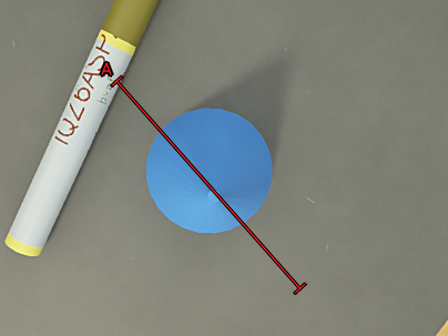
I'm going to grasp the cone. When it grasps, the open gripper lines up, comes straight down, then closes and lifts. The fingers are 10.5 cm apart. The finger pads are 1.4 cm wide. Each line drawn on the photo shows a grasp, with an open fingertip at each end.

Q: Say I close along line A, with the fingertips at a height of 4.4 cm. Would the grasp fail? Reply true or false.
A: false
